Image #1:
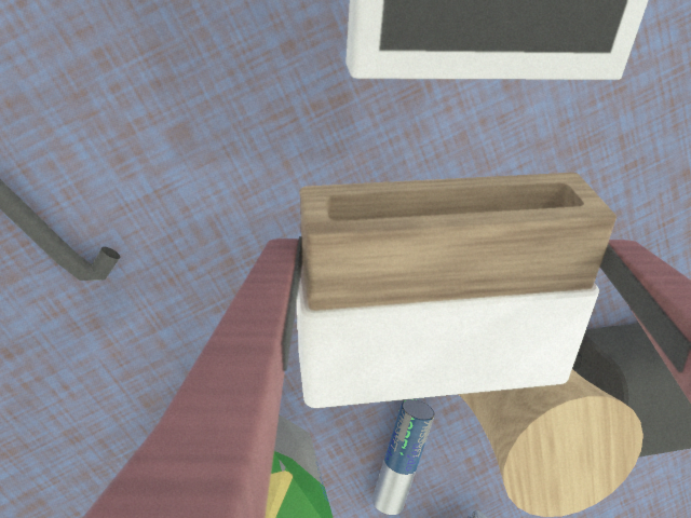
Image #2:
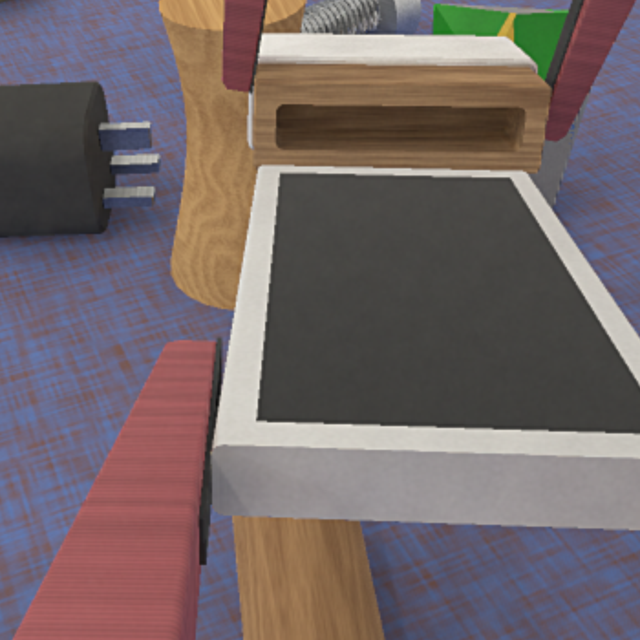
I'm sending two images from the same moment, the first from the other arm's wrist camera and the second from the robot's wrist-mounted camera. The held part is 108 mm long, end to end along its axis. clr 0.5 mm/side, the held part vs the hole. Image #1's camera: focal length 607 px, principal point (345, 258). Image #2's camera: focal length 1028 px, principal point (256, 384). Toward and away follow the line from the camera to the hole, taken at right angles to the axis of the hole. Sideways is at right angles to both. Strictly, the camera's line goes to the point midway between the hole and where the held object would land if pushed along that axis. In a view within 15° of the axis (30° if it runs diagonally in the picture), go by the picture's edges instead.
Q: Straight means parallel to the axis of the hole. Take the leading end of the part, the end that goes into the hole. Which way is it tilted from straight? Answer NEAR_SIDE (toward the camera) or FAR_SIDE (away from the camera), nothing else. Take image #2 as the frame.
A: FAR_SIDE
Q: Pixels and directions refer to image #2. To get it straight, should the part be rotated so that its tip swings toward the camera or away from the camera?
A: Toward the camera
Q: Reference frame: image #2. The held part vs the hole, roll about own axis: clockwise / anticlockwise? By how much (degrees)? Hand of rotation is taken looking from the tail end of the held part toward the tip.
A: 0 degrees
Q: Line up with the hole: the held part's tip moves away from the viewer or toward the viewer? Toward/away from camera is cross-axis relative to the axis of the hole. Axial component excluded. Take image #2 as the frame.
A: Toward
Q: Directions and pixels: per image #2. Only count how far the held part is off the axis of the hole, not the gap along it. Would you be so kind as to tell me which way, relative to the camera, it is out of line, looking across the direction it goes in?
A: Away from the camera
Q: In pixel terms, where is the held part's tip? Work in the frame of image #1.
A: (484, 70)
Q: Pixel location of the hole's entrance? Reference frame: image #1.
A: (454, 200)
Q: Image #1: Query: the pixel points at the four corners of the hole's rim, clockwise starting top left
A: (323, 195), (566, 182), (587, 206), (329, 221)
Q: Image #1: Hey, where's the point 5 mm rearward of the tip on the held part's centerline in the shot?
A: (490, 43)
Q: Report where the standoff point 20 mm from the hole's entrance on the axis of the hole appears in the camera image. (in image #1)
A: (468, 110)
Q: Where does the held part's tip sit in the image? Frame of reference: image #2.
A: (391, 190)
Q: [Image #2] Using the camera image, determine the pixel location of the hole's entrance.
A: (399, 128)
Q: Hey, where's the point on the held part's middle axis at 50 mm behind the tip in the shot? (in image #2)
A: (413, 283)
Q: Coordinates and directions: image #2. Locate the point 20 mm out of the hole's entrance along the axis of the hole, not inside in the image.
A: (410, 154)
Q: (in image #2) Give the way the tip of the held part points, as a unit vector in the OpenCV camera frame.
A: [0.05, -0.46, 0.89]
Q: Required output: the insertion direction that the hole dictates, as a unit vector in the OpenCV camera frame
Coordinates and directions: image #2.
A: [0.01, -0.48, 0.88]
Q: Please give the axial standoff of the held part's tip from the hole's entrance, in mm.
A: 26 mm
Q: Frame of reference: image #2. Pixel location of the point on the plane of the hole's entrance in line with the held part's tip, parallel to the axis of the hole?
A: (379, 153)
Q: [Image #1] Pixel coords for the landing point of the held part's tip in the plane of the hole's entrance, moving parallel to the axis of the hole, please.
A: (466, 186)
